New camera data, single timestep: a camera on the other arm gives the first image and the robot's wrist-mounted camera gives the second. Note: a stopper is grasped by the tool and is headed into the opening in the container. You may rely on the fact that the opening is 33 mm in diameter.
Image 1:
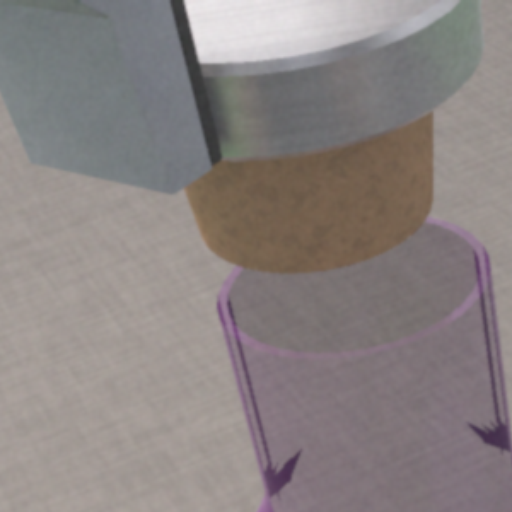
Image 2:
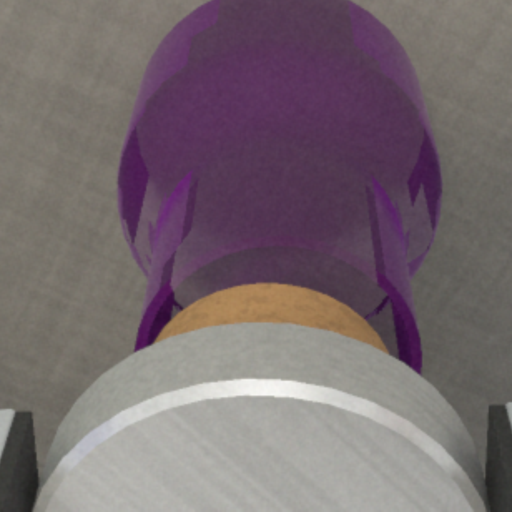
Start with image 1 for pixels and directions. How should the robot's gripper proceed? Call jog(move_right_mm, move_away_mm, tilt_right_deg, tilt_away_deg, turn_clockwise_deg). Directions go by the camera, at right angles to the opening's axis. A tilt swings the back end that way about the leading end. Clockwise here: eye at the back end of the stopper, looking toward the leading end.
jog(2.8, -1.3, -1, 3, 0)
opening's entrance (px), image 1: [353, 280]
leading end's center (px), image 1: [316, 208]
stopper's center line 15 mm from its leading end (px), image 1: [296, 98]
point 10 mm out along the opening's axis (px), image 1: [339, 211]
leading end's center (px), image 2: [269, 391]
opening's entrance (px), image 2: [278, 364]
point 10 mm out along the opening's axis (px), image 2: [277, 411]
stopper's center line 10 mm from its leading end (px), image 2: [266, 447]
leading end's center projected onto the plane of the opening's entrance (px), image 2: [270, 344]
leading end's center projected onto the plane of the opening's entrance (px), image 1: [330, 280]
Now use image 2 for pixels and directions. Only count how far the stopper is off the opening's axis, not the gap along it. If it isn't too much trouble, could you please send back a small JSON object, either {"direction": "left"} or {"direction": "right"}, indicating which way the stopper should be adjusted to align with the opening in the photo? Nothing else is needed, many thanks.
{"direction": "right"}
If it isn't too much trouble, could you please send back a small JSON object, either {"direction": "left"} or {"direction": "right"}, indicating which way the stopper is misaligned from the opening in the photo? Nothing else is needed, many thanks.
{"direction": "left"}
